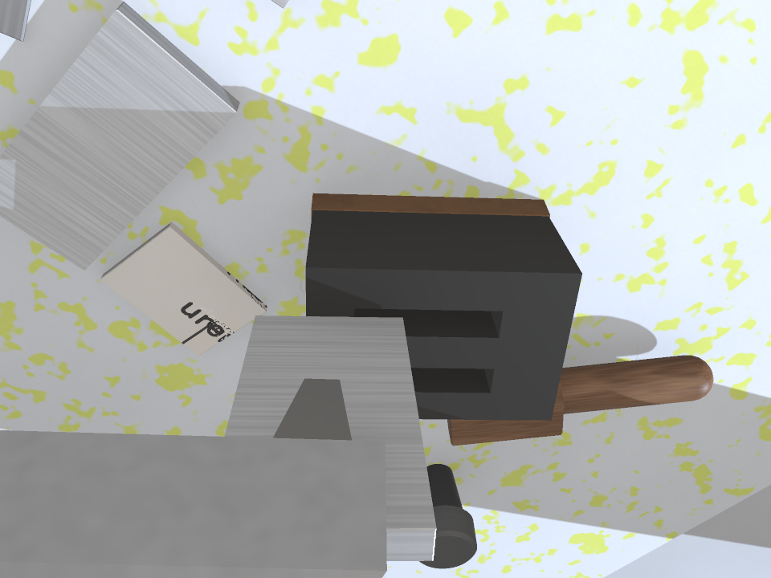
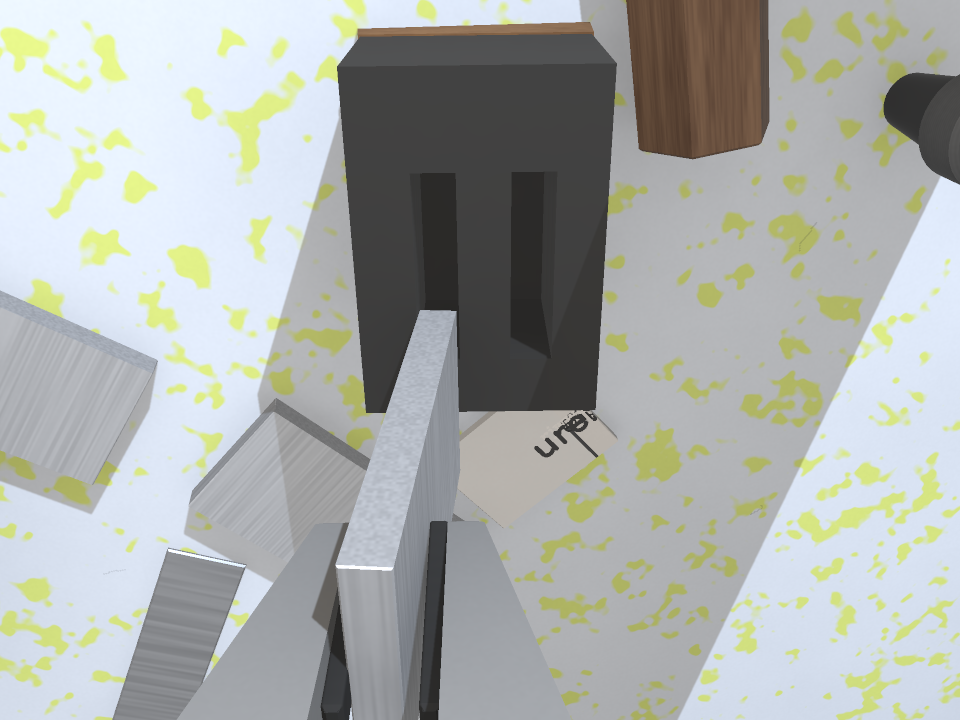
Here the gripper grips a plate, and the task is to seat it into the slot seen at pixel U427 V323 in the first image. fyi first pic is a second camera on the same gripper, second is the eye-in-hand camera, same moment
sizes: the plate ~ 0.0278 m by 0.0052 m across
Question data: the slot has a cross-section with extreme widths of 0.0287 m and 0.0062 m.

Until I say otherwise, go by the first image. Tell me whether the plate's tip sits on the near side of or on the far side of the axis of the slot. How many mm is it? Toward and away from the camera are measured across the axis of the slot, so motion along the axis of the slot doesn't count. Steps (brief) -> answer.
The first image: tip at (329, 328), slot at (427, 323)
The second image: tip at (441, 393), slot at (436, 271)
Let g be the gap along the axis, d the offset away from the first image's camera, and s the offset to the right in the first image
s ≈ -19.0 mm
In the first image it looks -2.1 mm out along the axis: 0.55 g + 0.83 d + 0.11 s = -2.1
In the second image it looks 2.5 mm across the axis (right is positive): 0.98 d - 0.21 s = 2.5
Solving: g = 2.3 mm, d = -1.5 mm
=> 1.5 mm to the near side

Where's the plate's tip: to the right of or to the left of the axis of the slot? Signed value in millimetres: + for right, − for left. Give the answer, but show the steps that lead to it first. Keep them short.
Tip at (329, 328), slot at (427, 323)
Gap along the axis ≈ 2.0 mm
Pushed straight in, it lands at (329, 322)
Its miss has a component of 97.9 px left
Scale that way ≈ 5.16 px/mm
Offset = 97.9 / 5.16 = 19.0 mm
=> -19.0

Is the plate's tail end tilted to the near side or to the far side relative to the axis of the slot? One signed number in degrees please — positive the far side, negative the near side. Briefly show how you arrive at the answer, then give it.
If it were straight, the plate would be seen about 33° from end-on
It's seen about 28° from end-on
Its tail end leans 33 - 28 = 5° to the near side, so its tip points to the far side
=> -5

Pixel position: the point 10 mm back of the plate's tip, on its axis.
(328, 355)

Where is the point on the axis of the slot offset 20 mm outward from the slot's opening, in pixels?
(438, 387)

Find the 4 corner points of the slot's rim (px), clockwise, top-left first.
(354, 308), (503, 311), (499, 337), (353, 335)

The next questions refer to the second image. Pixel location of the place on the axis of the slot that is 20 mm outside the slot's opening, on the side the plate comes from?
(430, 333)

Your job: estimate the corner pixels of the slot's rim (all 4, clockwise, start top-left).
(409, 173), (455, 172), (460, 359), (418, 360)

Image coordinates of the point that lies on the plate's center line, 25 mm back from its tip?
(418, 492)

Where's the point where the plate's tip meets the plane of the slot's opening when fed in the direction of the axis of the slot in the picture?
(441, 386)
